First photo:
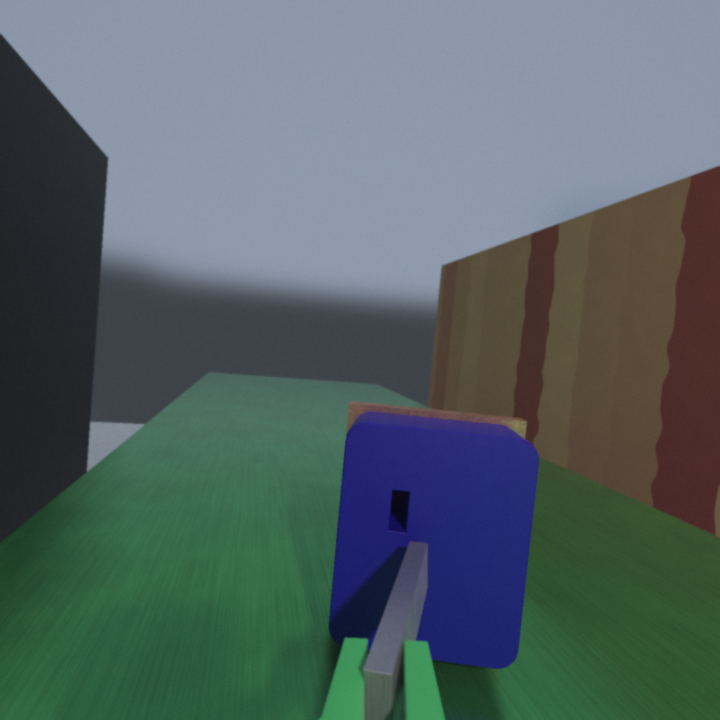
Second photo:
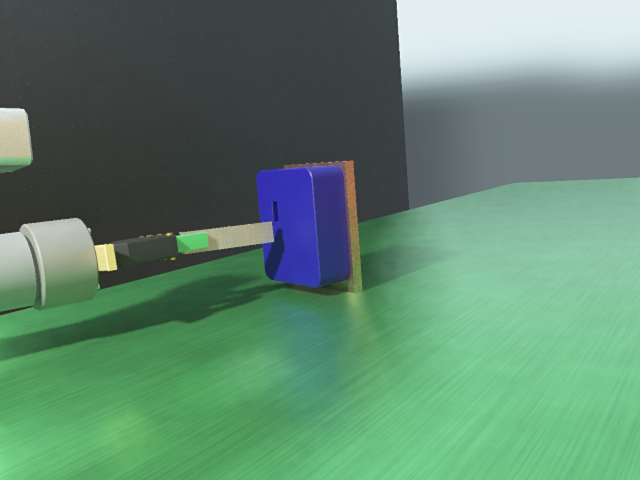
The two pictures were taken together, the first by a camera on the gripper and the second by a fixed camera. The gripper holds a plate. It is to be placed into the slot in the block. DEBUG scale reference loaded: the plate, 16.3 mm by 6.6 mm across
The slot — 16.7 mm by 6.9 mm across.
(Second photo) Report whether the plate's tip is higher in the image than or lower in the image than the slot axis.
lower
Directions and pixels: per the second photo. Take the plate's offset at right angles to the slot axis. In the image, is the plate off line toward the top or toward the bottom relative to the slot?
Toward the bottom
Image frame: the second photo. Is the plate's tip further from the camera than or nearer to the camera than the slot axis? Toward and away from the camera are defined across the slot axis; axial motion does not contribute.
nearer
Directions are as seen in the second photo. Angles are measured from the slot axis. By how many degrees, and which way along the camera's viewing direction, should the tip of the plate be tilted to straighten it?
9.7° away from the camera
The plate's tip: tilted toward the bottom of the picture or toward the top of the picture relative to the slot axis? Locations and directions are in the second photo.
down
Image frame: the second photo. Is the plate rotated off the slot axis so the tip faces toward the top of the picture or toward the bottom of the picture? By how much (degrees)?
down, 1.6°
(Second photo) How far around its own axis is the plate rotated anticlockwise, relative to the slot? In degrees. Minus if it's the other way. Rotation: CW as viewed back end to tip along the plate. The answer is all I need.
+5.5
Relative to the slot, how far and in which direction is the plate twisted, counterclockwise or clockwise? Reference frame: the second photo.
It's twisted 5.5° counterclockwise.
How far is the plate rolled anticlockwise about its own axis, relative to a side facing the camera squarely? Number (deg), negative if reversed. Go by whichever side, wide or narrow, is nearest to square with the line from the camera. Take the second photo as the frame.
-1.3
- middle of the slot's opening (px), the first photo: (399, 511)
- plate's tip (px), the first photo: (418, 563)
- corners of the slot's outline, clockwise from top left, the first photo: (392, 490), (409, 492), (405, 533), (388, 531)
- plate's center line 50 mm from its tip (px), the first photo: (395, 644)
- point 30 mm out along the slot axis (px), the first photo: (399, 543)
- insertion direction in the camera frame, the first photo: [0.08, -0.03, 1.00]
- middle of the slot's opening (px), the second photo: (275, 211)
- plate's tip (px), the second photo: (271, 231)
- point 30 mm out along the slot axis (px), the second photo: (244, 216)
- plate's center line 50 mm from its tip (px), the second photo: (212, 239)
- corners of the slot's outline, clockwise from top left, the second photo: (271, 201), (276, 201), (278, 222), (273, 221)
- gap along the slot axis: 11.4 mm
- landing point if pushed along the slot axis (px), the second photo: (282, 229)
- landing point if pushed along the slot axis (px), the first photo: (417, 550)
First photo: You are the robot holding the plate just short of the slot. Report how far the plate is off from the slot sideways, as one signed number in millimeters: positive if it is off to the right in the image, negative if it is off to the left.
+6.4 mm
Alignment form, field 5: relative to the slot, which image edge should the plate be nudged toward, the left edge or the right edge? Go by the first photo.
Left edge
